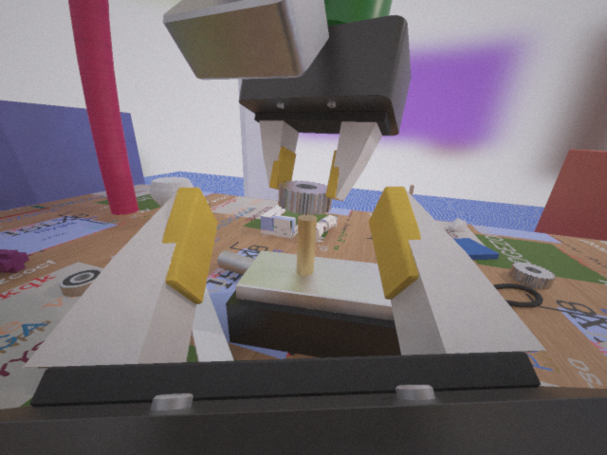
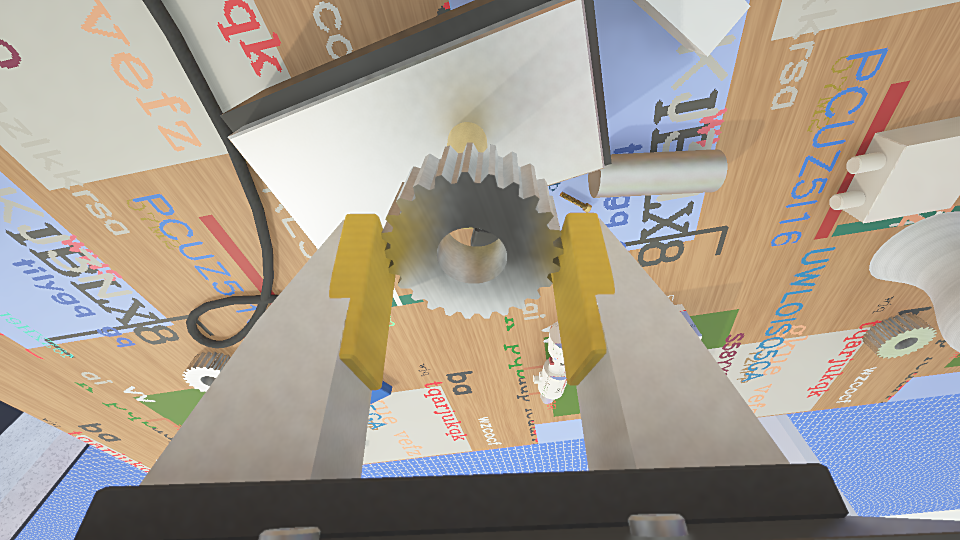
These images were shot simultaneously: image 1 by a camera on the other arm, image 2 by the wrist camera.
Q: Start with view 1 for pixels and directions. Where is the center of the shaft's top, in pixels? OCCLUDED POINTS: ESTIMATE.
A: (307, 217)

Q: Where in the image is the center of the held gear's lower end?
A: (304, 205)

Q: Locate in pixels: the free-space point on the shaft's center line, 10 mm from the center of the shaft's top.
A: (308, 204)

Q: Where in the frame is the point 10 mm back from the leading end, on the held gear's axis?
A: (305, 192)

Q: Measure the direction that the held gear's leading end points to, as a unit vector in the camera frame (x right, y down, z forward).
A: [-0.10, 0.91, 0.39]

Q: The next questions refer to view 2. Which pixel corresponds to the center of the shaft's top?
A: (466, 206)

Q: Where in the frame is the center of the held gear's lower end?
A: (475, 221)

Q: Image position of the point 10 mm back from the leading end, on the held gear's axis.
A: (473, 246)

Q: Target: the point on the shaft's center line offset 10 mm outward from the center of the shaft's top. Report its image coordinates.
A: (465, 227)

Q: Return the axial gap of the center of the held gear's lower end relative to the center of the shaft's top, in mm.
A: 9 mm

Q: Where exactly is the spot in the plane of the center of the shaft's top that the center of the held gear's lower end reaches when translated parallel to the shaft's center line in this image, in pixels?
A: (475, 203)

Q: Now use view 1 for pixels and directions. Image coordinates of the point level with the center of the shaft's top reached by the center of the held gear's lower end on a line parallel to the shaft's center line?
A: (304, 217)

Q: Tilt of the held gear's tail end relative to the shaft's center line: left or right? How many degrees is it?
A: Right, 3°

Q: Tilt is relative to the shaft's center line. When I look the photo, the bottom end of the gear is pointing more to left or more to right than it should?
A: left

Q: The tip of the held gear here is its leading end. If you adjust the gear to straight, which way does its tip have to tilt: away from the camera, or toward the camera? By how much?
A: Toward the camera, 2 degrees

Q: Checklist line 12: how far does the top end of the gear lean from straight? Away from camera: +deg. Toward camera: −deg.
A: -2°

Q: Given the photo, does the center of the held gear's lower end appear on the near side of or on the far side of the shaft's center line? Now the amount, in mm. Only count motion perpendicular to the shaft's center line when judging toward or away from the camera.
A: 0 mm

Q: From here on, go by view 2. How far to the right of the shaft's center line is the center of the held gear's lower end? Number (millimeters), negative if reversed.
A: 2

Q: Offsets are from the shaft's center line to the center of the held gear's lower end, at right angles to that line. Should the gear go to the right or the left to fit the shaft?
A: It should go to the left.

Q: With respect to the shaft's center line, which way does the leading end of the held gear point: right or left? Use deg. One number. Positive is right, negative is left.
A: 4

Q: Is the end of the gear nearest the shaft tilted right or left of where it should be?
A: right
